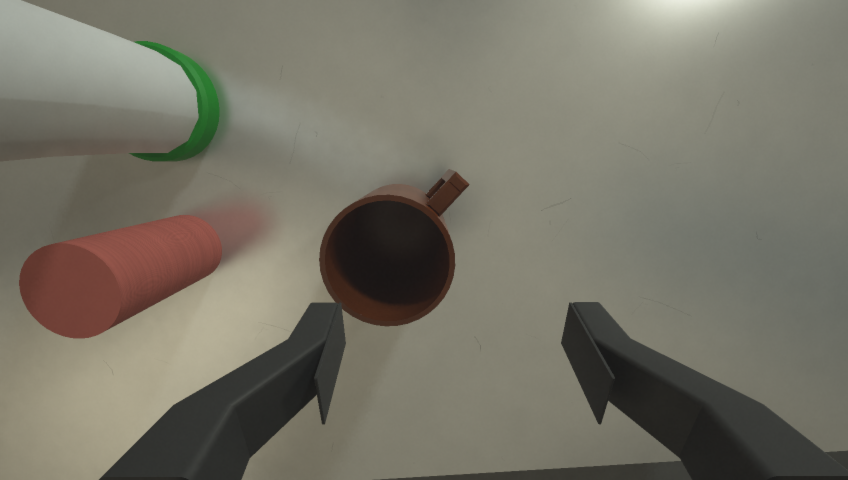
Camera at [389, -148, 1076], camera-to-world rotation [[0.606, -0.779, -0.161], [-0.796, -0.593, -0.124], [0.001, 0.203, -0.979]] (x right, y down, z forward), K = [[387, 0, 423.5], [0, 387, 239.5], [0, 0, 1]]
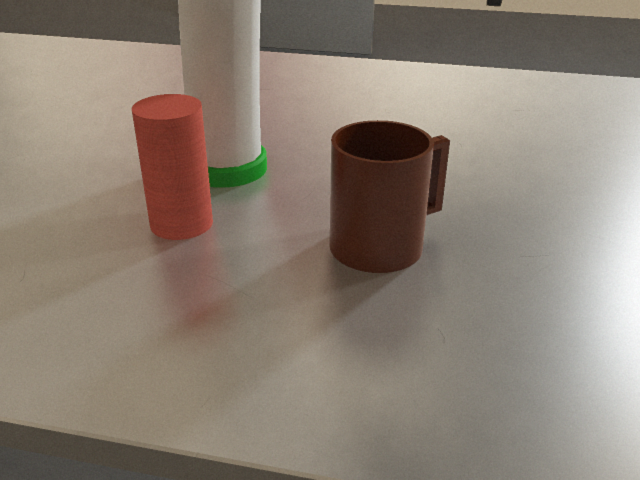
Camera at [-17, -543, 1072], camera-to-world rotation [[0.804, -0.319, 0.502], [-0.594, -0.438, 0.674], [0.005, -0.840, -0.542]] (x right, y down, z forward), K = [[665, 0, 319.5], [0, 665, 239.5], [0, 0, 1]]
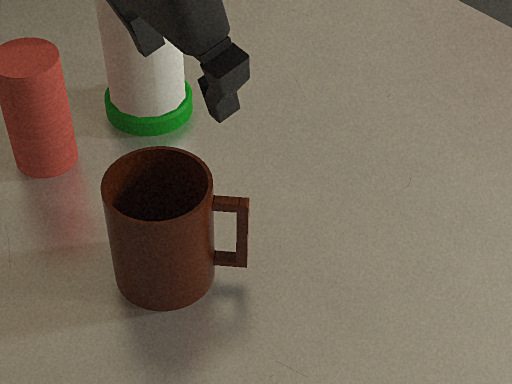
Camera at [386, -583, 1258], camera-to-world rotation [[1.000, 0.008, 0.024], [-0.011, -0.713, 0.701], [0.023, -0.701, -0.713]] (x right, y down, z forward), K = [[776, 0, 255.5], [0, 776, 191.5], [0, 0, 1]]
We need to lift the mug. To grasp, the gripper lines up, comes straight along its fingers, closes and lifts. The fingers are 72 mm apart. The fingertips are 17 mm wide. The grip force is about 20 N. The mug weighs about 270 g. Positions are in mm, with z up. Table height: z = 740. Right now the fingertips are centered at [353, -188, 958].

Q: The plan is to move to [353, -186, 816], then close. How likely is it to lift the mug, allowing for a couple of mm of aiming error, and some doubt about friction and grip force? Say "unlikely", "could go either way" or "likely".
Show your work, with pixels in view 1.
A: Open fingertips: [383, 236] and [488, 236]
Their height above the table: 76 mm
Way in: clear.
The fingers overlap it by 32 mm from their tips.
Width at the pads: 8 mm
Once gripped, the pads press on it head-on.
Weight: about 270 g
Center of mass: [399, 237]
The pads can hold that.
Answer: likely

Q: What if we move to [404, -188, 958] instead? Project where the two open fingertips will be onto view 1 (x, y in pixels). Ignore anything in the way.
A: [440, 197] and [676, 197]

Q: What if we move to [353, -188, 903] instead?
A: [367, 274] and [522, 273]

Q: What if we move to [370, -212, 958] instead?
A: [432, 326] and [653, 326]

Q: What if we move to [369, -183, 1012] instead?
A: [314, 363] and [708, 363]

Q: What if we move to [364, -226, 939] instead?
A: [453, 337] and [641, 337]

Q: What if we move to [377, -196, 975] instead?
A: [405, 299] and [665, 298]

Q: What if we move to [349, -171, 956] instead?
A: [294, 302] and [514, 301]

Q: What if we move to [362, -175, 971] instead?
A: [317, 293] and [569, 293]
